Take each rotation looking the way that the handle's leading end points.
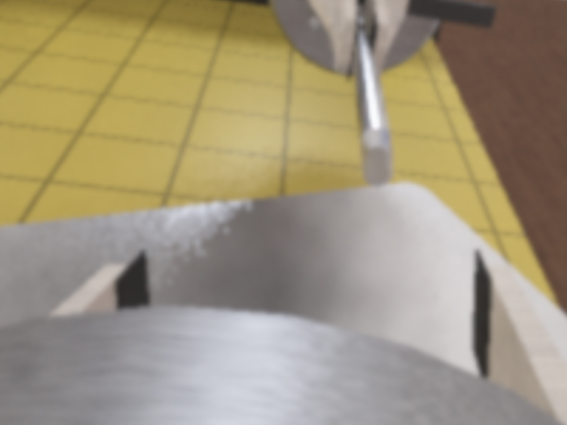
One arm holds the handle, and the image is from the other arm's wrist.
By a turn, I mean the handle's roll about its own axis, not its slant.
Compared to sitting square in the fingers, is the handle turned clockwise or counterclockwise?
clockwise
